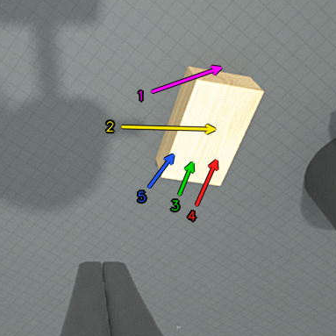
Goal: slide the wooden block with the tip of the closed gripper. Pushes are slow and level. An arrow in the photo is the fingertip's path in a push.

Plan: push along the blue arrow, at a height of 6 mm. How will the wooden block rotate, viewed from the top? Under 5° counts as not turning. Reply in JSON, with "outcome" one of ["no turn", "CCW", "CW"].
{"outcome": "no turn"}
